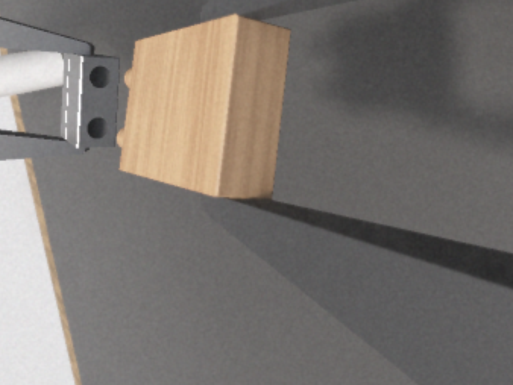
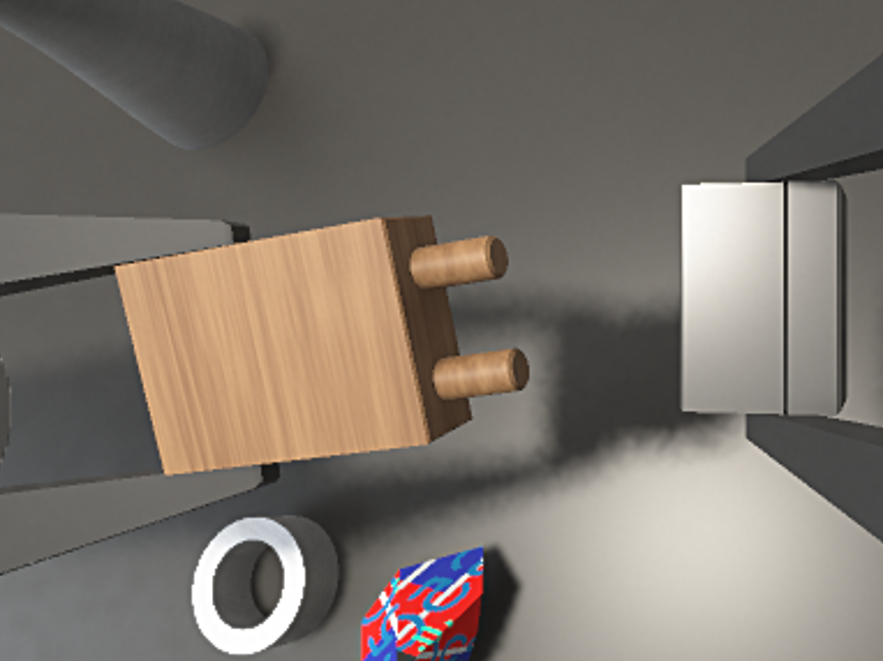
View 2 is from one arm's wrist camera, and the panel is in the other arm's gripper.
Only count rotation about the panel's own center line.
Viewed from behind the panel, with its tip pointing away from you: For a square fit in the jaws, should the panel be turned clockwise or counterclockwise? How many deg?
7.4° counterclockwise
